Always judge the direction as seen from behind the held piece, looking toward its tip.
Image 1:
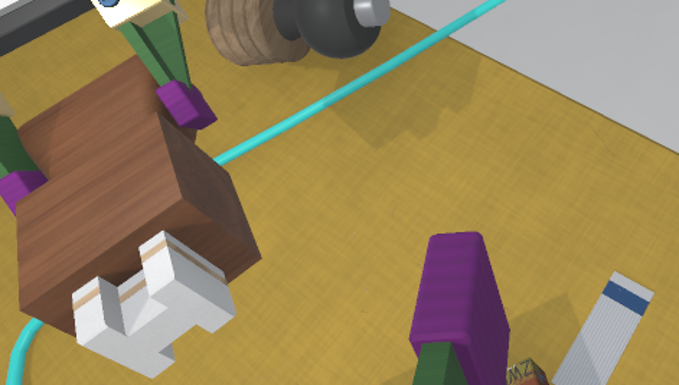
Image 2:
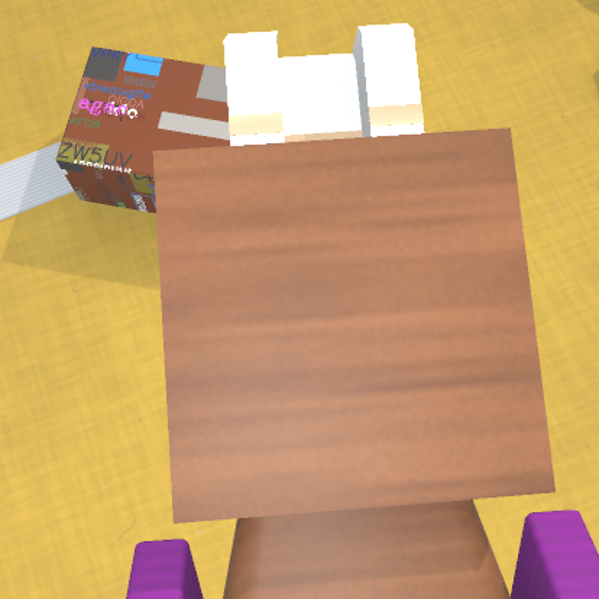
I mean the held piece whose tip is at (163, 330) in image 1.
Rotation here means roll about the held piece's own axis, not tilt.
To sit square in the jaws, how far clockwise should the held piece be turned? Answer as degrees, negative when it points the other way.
-3.5
